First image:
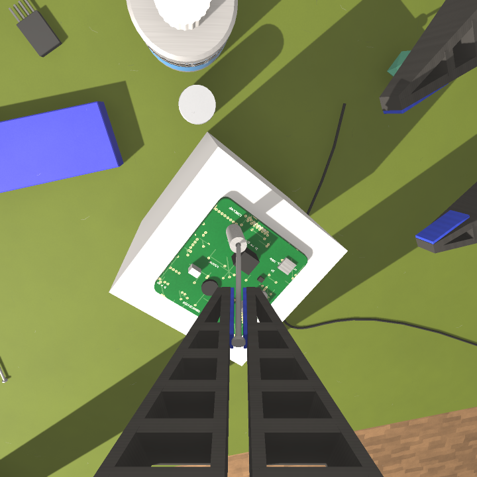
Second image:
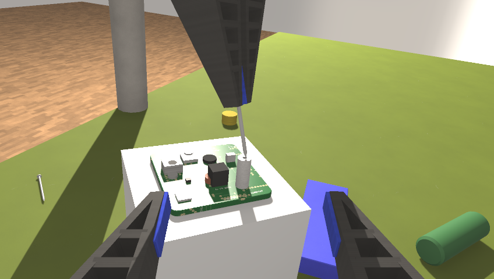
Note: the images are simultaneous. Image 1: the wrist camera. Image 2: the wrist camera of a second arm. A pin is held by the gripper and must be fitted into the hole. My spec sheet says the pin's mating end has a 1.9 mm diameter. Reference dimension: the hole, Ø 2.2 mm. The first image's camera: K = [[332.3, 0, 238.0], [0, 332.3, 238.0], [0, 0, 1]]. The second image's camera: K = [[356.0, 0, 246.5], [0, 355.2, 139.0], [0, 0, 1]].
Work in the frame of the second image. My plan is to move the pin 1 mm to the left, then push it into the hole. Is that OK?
No. Tilt the pin's tail end 13° to the right and 14° toward the viewer, pivoting on its tip. Then make that move, and guide it straight in.
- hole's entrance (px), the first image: (238, 245)
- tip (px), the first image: (238, 243)
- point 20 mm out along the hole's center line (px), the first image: (245, 267)
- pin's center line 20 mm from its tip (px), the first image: (238, 280)
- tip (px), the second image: (245, 157)
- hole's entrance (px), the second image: (244, 157)
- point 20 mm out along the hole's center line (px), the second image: (248, 120)
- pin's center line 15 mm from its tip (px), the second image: (241, 127)
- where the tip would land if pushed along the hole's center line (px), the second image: (245, 158)
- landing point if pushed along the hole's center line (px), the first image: (238, 243)
